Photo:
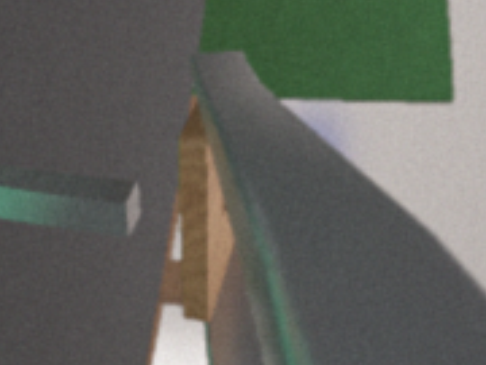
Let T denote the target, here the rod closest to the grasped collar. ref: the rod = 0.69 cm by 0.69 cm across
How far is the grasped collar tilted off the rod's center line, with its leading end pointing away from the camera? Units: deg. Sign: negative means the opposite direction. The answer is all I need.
0

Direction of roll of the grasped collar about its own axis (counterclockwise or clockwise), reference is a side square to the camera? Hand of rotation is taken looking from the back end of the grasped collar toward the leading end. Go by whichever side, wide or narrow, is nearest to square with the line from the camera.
Counterclockwise

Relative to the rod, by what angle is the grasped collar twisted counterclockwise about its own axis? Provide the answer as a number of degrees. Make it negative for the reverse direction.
-3

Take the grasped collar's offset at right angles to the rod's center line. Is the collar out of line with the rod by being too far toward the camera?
No

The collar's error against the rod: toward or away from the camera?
Away
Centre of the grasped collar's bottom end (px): [202, 183]
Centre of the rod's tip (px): [133, 208]
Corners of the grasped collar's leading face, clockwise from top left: [218, 55], [219, 214], [182, 323], [176, 138]
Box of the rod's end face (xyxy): [126, 181, 140, 236]
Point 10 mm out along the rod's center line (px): [191, 214]
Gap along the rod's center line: 10 mm
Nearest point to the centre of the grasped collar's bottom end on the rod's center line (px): [191, 214]
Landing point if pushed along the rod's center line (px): [147, 178]
